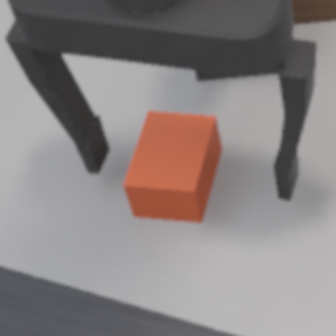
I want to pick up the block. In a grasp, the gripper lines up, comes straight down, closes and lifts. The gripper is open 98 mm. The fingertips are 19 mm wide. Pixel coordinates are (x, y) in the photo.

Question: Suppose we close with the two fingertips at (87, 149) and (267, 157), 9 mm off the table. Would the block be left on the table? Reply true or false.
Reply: false
